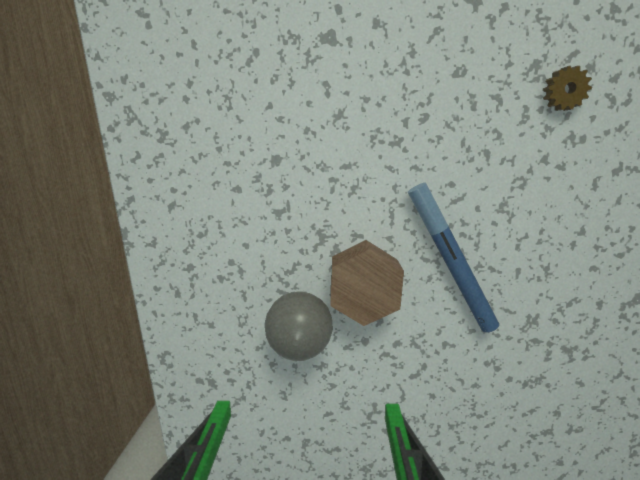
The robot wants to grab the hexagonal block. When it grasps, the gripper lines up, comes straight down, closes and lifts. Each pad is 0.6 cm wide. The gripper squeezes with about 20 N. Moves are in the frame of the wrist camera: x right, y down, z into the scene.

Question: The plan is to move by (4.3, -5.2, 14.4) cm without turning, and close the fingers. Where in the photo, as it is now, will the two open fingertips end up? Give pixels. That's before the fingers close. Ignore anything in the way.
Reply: (323, 268) and (406, 268)

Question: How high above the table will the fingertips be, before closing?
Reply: 1.6 cm

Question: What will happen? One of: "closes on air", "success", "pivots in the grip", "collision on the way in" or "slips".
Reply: success

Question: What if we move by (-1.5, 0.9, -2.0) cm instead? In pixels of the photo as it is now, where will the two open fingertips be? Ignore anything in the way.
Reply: (181, 453) and (356, 457)

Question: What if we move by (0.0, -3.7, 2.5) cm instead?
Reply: (242, 314) and (376, 316)

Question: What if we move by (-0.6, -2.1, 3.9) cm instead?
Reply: (236, 338) and (361, 339)
